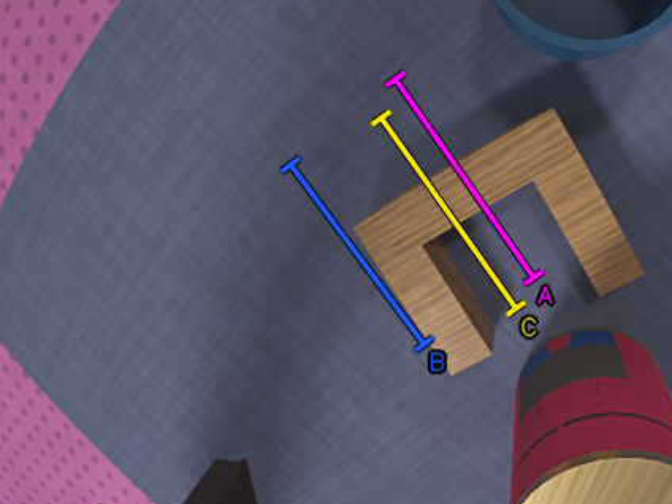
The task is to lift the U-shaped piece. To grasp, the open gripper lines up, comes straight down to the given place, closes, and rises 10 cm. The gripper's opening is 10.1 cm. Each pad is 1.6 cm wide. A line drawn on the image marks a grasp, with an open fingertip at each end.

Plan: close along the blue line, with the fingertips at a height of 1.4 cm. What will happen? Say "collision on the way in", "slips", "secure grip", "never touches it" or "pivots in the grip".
collision on the way in
